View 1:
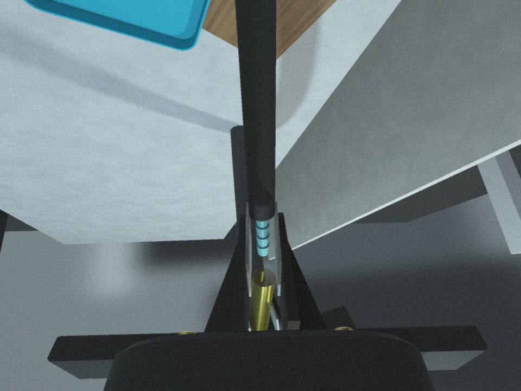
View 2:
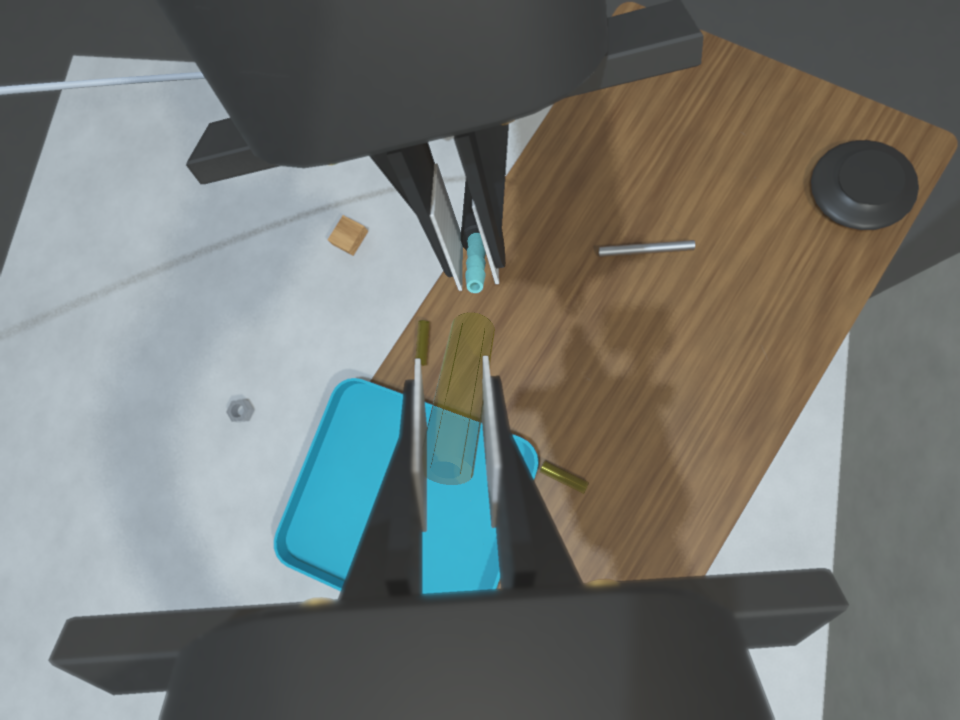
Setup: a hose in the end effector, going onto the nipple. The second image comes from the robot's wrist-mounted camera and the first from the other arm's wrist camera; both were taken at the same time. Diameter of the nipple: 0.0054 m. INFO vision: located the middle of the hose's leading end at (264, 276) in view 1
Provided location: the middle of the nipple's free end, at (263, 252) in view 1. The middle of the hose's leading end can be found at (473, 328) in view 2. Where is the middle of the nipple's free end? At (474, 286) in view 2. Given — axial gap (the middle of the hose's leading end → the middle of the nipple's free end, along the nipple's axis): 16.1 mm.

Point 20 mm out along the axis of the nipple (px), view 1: (264, 282)
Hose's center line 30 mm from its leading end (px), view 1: (259, 314)
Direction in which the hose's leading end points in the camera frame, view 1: [0.07, -0.81, -0.58]
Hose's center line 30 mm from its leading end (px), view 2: (453, 429)
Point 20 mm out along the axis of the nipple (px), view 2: (472, 339)
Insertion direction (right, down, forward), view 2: [0.03, -0.72, 0.70]
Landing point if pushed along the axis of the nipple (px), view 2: (475, 286)
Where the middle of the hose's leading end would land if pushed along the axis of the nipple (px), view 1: (263, 252)
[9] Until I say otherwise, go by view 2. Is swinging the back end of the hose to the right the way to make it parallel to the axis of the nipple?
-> Yes
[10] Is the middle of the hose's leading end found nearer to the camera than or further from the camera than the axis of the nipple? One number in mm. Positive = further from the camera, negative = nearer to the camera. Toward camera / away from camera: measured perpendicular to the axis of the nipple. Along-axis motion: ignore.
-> 0.0
